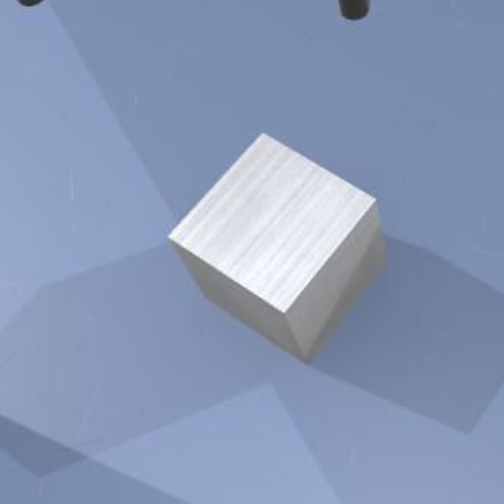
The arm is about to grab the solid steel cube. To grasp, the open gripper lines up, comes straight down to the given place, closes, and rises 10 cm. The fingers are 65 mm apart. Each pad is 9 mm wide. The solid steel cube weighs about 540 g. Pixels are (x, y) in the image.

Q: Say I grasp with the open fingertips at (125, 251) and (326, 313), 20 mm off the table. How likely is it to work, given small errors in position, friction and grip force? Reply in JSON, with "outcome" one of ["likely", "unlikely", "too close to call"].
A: {"outcome": "too close to call"}
